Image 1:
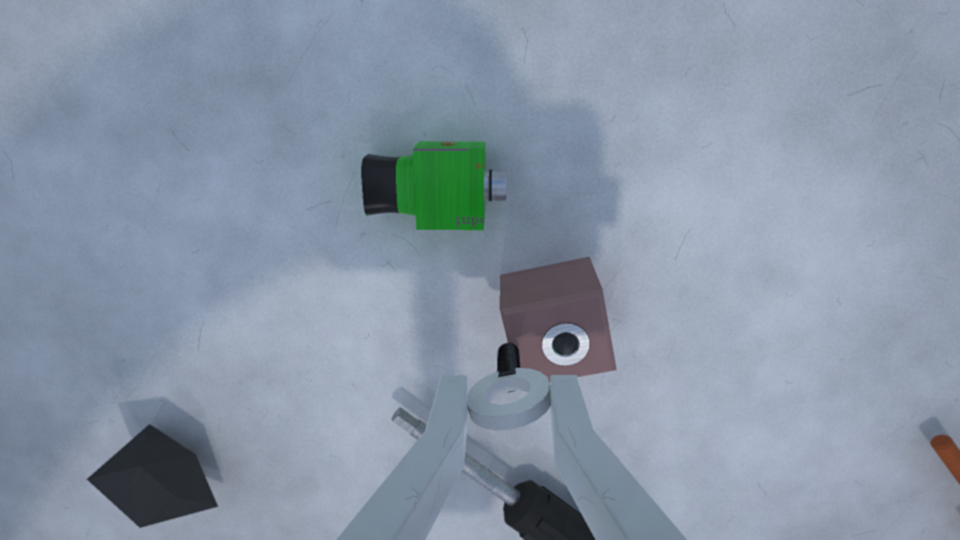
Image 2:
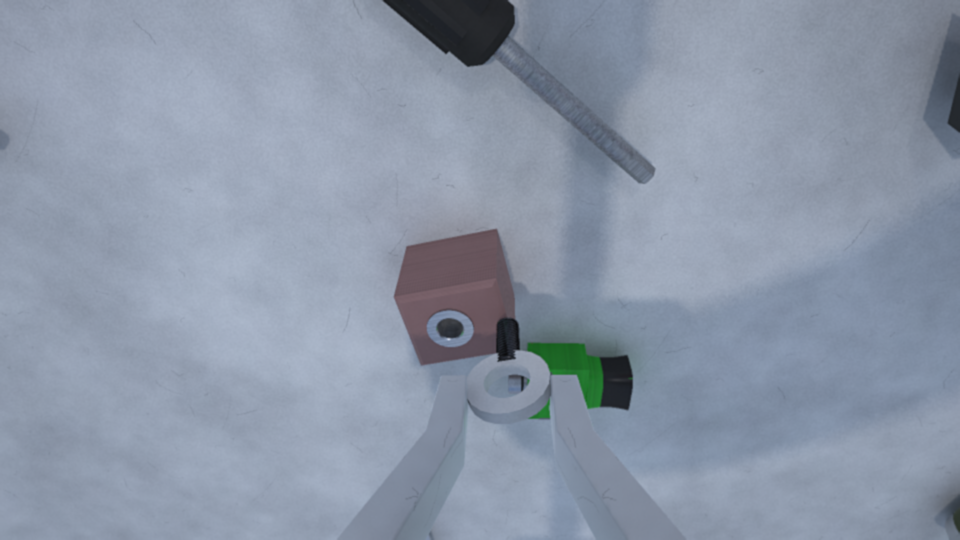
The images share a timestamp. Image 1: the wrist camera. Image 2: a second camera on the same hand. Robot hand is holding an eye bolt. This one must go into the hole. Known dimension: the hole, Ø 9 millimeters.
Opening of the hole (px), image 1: [565, 344]
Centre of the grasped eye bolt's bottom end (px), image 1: [508, 352]
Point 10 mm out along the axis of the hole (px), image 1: [568, 358]
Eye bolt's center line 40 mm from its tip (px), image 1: [509, 419]
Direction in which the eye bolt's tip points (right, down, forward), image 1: [0.04, -0.35, 0.94]
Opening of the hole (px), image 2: [450, 329]
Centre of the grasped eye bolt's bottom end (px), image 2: [507, 325]
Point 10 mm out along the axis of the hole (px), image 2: [447, 348]
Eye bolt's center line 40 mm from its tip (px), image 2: [508, 414]
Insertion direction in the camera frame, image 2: [0.03, -0.56, 0.83]
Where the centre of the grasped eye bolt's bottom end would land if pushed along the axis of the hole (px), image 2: [507, 323]
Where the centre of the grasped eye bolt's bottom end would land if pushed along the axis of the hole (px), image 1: [508, 350]

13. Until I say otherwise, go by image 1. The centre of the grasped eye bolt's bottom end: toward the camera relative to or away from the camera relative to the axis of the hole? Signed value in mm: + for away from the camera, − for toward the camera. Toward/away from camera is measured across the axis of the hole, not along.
0.2

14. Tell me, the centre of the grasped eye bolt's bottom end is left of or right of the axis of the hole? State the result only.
Left

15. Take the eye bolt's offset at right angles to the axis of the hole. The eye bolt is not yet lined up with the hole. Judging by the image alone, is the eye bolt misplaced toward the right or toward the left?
Toward the left

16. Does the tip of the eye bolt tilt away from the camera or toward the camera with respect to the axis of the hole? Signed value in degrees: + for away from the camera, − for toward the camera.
0

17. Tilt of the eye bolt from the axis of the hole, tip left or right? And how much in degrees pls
0°
